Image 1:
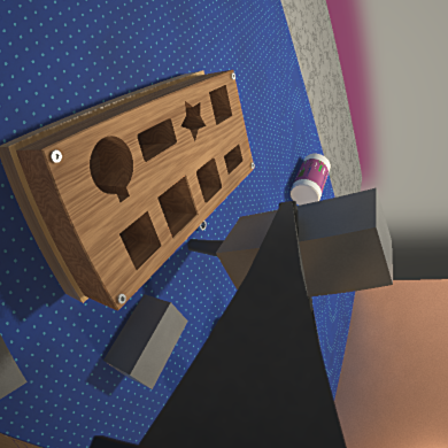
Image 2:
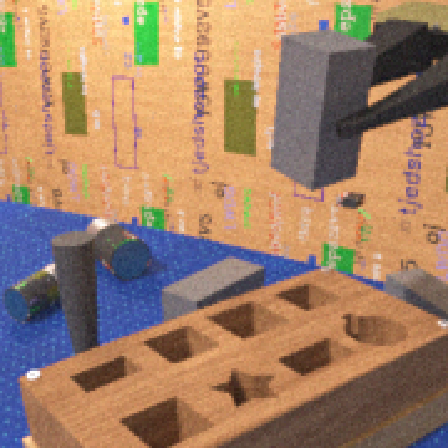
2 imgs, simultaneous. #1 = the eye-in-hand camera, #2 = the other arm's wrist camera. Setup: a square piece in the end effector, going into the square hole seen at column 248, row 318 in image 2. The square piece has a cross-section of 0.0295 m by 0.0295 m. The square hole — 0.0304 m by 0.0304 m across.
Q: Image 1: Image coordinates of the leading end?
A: (241, 258)
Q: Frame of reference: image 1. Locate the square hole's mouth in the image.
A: (179, 206)
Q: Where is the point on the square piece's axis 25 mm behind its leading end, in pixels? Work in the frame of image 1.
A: (290, 252)
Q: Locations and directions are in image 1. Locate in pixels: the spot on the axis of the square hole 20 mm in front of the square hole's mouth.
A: (203, 208)
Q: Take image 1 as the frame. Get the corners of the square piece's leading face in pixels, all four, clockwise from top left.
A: (240, 216), (263, 262), (244, 301), (215, 253)
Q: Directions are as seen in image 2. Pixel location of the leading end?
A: (313, 171)
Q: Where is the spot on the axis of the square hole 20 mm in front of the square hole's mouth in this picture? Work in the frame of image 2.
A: (248, 280)
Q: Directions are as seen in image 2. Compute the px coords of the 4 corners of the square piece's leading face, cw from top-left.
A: (270, 167), (314, 154), (356, 176), (311, 191)
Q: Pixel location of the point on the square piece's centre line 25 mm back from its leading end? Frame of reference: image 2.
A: (319, 125)
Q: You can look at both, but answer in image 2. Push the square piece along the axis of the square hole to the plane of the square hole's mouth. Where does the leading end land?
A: (307, 295)
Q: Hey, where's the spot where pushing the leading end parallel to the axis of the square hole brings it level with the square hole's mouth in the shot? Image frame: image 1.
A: (141, 241)
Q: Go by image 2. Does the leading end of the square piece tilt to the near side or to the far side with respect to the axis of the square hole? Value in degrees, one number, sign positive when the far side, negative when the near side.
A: 12
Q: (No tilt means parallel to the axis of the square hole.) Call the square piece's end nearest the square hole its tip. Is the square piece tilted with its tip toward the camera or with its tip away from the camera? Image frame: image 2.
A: It's tilted 12° with its tip away from the camera.
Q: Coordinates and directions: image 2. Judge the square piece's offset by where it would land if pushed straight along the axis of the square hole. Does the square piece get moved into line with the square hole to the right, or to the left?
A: left
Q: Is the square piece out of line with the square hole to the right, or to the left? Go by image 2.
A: right
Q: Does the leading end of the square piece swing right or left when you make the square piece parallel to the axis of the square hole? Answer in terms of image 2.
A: right
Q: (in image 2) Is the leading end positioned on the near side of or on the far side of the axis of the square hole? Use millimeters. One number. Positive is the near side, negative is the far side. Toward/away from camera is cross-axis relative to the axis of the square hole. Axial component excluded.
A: -27.5
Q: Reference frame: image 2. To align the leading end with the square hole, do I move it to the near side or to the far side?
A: near side
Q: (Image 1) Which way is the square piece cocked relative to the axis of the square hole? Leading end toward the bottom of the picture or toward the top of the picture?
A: down
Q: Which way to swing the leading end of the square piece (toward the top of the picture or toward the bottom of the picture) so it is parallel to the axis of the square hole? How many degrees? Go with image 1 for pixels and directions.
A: 12° up
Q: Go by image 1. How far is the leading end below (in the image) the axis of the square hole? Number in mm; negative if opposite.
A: 25.0
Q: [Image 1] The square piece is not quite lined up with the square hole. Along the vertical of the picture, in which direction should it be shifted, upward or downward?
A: Upward
